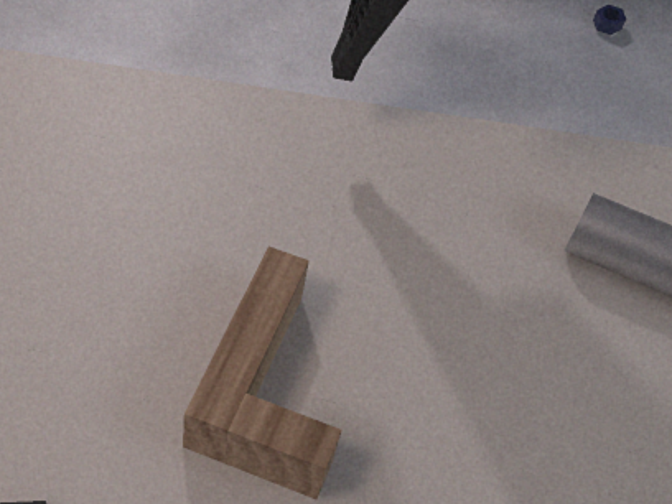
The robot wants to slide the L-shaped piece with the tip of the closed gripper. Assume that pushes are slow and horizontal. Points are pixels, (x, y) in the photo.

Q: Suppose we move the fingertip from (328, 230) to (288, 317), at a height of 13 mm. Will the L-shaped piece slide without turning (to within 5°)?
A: Yes
